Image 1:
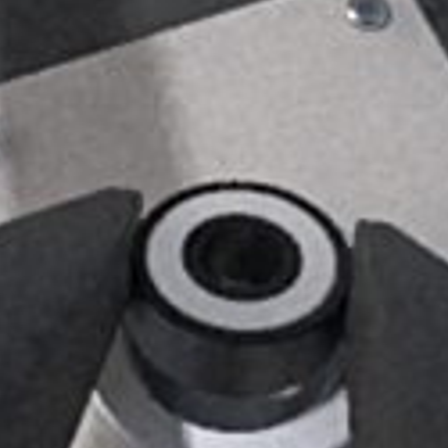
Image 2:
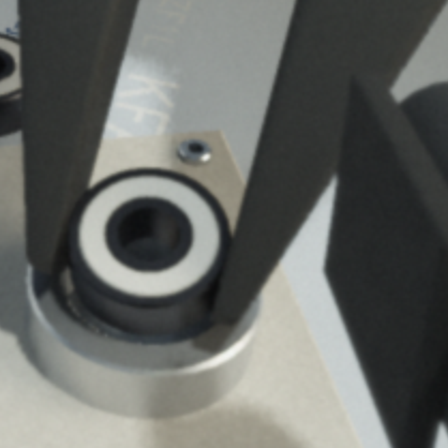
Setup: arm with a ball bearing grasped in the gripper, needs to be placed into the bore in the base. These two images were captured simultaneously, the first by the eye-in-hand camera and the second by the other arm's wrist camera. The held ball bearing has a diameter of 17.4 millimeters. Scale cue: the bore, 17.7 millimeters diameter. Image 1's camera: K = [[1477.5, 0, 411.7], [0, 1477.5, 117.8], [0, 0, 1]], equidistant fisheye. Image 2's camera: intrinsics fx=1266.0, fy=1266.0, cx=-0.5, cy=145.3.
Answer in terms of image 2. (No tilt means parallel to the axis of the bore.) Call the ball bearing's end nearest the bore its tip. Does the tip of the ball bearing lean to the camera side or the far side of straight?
It leans to the far side, by 16°.

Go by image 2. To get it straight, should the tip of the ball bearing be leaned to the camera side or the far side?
Lean it 16° to the camera side.

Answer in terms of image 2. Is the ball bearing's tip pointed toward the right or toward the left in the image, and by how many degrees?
Toward the right, 3°

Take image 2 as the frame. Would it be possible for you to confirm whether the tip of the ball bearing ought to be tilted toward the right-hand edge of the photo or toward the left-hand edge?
It ought to be tilted toward the left-hand edge.

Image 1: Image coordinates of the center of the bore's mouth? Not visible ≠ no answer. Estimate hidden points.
[235, 326]

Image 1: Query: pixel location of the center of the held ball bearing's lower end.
[236, 311]

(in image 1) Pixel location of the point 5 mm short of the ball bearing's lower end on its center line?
[241, 269]

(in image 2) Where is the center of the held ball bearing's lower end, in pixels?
[147, 264]

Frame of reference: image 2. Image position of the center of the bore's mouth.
[145, 281]

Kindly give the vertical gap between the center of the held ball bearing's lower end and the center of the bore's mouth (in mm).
2.8 mm

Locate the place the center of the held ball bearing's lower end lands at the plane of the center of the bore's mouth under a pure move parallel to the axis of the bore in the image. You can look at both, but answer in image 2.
[145, 281]

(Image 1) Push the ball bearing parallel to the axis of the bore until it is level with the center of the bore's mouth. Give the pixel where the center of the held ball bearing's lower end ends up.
[235, 325]

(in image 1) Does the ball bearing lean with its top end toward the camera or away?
away

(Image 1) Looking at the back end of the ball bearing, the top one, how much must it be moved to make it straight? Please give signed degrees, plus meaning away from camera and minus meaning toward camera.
-17°
